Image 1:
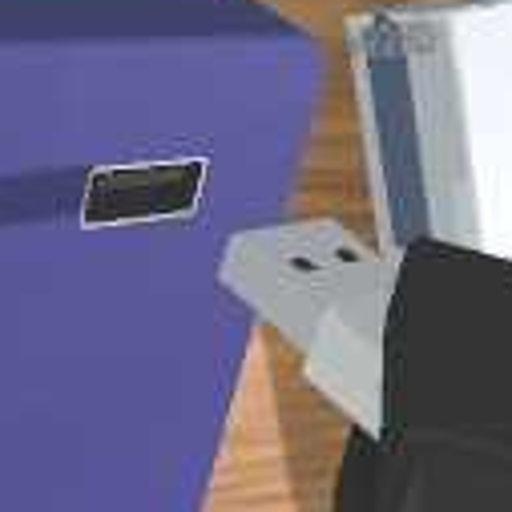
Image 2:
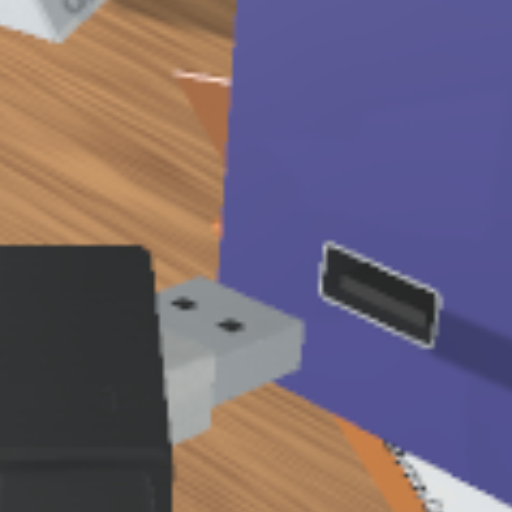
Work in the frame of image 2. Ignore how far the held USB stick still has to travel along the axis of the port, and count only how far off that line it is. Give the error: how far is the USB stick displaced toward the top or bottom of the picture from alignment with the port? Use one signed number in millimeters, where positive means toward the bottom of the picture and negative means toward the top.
-3 mm

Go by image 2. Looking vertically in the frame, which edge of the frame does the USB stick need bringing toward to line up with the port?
The bottom edge

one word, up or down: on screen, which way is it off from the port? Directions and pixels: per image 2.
up

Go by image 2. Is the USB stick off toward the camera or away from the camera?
away from the camera
